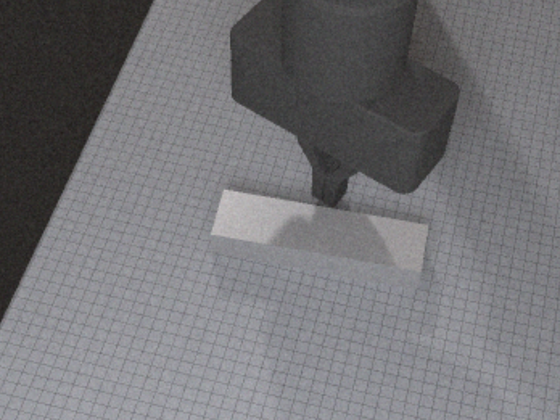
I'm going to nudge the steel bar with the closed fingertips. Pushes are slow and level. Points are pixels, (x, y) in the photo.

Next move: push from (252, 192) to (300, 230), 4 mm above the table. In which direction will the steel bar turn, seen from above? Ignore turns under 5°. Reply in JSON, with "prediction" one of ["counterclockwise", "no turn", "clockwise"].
{"prediction": "counterclockwise"}
